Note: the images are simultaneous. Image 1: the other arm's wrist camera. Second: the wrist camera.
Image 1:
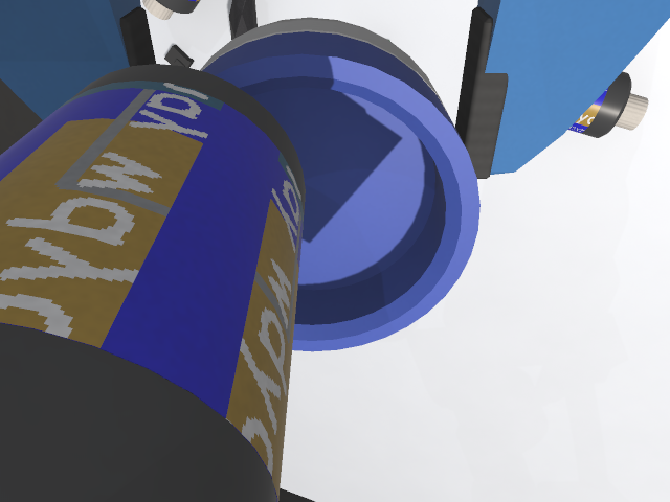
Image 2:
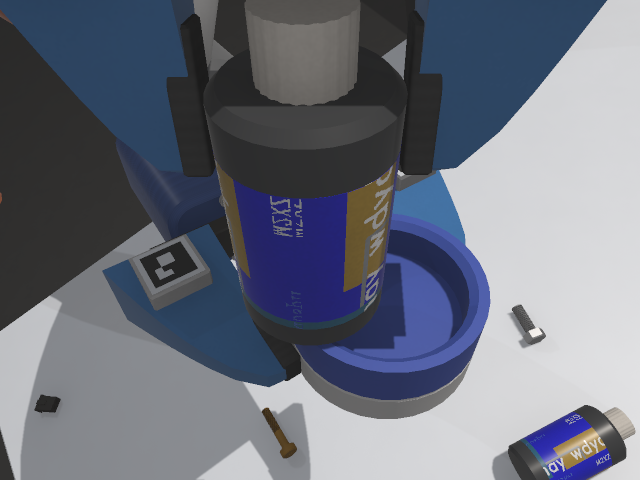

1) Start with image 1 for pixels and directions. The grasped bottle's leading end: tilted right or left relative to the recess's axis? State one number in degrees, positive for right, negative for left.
0
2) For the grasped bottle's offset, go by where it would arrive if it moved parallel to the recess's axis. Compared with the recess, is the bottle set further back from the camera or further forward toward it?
Further forward
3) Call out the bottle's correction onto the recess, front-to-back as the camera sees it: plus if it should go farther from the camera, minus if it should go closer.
+2.2 mm
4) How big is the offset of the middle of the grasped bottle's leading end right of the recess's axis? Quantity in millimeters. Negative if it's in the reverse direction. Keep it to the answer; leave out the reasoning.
-18.4
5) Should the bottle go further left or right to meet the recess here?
right
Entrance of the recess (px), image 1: (308, 230)
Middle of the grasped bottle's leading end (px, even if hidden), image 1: (185, 183)
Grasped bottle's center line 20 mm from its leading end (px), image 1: (141, 272)
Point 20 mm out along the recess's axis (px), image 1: (300, 323)
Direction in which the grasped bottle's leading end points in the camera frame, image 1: [0.00, -0.58, 0.81]
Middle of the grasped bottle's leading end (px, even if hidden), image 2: (312, 290)
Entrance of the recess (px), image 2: (386, 281)
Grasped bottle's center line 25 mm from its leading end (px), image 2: (309, 216)
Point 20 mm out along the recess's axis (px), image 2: (393, 223)
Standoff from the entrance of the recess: 0.4 mm
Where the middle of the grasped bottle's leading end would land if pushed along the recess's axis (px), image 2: (312, 291)
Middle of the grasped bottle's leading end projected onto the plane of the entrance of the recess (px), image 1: (185, 182)
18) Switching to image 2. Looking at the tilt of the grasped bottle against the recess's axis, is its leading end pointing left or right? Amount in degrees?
1 degree left
